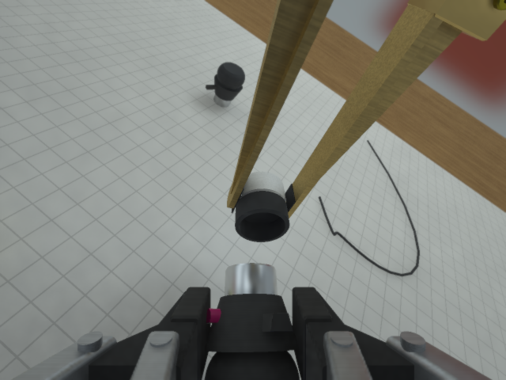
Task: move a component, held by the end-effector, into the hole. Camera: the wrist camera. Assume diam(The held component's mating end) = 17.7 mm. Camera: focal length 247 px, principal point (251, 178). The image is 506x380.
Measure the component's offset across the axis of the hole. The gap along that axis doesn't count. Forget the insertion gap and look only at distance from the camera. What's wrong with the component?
Too close to the camera.
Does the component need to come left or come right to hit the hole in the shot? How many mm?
Right, 5 mm
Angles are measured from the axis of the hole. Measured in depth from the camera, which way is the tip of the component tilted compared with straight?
Toward the camera
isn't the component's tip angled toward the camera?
yes
